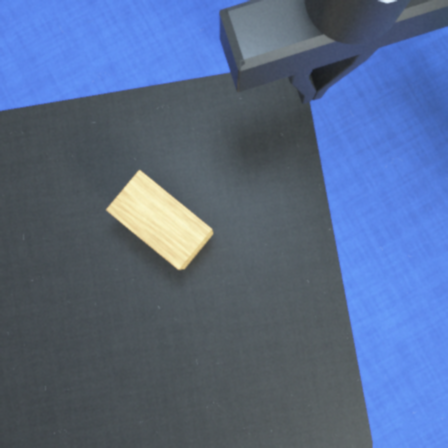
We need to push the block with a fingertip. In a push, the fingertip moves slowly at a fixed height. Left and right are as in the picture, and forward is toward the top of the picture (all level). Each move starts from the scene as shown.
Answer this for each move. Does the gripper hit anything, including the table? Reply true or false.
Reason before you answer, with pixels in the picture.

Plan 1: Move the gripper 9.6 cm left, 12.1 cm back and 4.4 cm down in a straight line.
Path of the gripper's tip: (308, 89) to (199, 231)
Height above the table: 8.3 cm to 3.9 cm
After 13.7 cm, a finger hits the block at (205, 224).
Answer: true

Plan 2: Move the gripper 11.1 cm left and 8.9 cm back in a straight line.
Path of the gripper's tip: (308, 89) to (179, 191)
Height above the table: 8.3 cm to 8.3 cm
Nothing is in the way.
Answer: false

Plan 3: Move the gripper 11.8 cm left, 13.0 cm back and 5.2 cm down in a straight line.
Path of the gripper's tip: (308, 89) to (176, 241)
Height above the table: 8.3 cm to 3.1 cm
After 13.7 cm, a finger hits the block at (197, 217).
Answer: true

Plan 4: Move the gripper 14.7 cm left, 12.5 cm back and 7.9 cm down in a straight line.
Path of the gripper's tip: (308, 89) to (150, 236)
Height above the table: 8.3 cm to 0.4 cm
After 14.1 cm, a finger hits the block at (180, 204).
Answer: true
